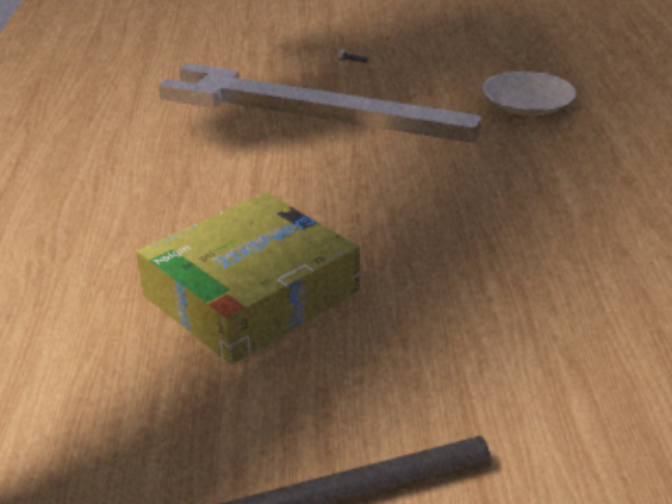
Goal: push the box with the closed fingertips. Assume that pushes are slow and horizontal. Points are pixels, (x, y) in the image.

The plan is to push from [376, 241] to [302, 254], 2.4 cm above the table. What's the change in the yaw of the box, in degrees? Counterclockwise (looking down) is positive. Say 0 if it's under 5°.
0
